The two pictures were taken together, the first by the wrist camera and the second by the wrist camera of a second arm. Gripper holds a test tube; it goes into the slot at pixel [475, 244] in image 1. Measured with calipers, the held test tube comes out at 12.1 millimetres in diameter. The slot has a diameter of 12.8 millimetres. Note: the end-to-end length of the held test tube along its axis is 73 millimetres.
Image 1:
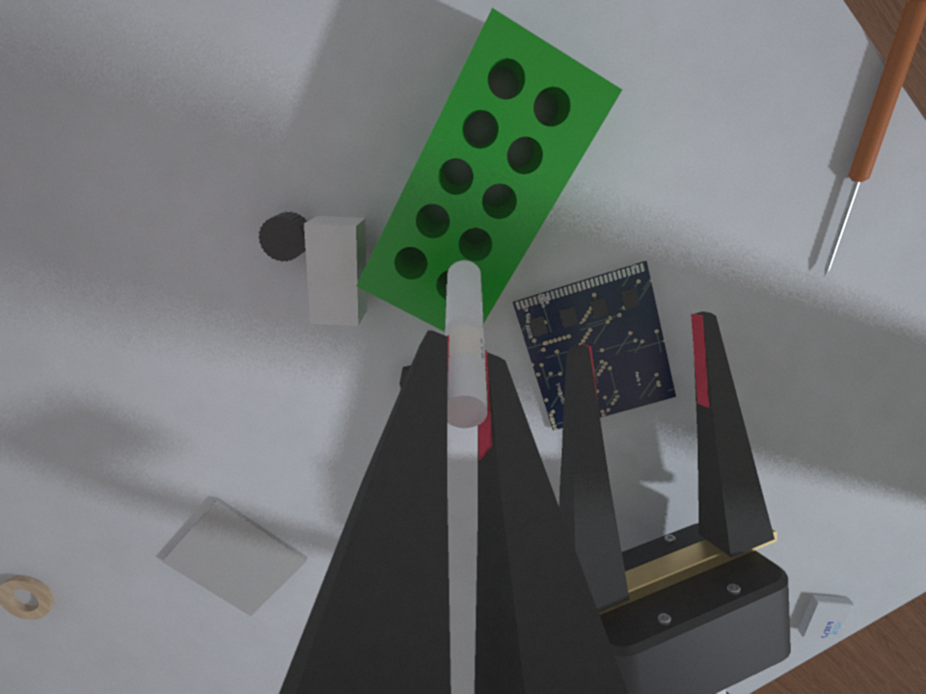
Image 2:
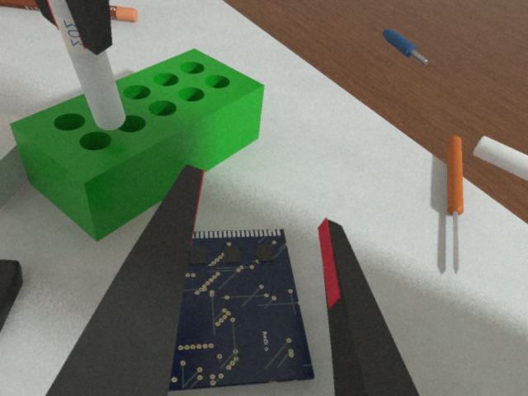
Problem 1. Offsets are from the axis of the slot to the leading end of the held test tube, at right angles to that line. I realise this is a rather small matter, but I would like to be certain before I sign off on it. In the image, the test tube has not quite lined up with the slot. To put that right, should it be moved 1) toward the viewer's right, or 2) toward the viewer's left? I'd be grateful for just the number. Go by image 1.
1
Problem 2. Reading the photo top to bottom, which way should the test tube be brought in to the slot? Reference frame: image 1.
Toward the top
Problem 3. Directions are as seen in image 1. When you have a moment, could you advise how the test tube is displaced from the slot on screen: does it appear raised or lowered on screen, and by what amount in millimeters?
Lowered, 9 mm
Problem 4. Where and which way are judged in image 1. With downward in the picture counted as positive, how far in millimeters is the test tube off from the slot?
+9 mm
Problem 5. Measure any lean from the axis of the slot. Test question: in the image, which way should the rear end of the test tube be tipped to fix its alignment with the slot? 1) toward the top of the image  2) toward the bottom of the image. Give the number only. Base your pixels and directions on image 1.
1
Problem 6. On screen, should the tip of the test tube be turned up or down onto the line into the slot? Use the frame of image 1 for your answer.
down
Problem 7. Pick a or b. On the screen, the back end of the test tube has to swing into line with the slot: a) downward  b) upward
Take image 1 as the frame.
b
